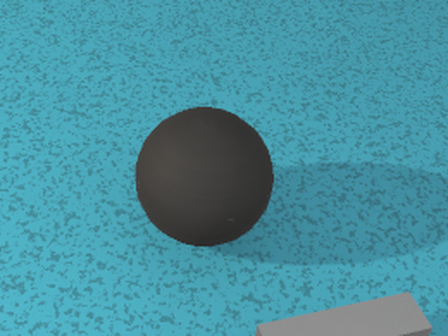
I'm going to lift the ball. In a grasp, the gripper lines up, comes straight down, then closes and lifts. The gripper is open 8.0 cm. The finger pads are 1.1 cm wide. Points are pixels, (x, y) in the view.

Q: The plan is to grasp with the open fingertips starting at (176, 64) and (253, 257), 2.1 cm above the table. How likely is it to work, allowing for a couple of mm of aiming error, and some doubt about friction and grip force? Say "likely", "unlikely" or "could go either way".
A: likely
